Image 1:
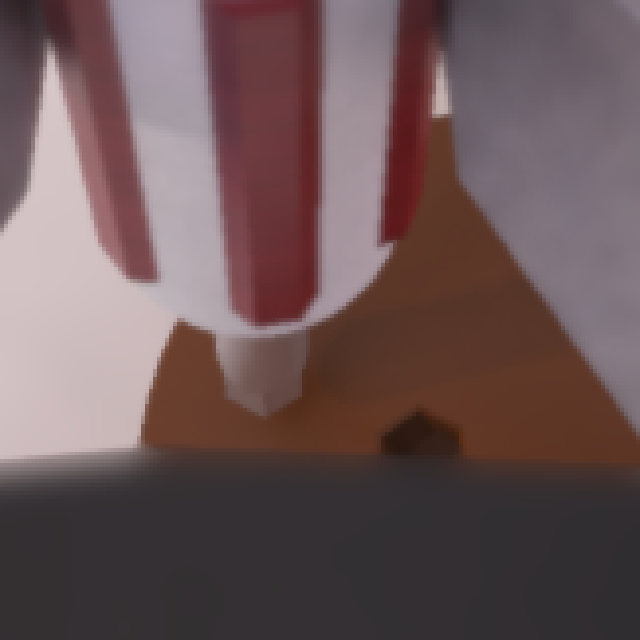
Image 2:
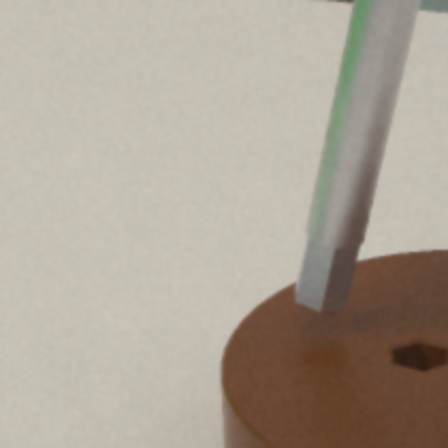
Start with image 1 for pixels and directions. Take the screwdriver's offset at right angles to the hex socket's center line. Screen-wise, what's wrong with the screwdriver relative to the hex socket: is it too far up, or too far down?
It's too far up on the screen.
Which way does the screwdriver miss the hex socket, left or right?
left
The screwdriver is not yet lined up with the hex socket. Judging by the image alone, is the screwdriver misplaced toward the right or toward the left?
Toward the left
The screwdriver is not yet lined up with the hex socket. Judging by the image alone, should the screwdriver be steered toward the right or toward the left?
Toward the right
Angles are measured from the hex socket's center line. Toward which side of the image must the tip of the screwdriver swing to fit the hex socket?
Right
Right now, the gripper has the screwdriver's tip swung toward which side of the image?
Left
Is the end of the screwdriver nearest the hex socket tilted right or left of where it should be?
left
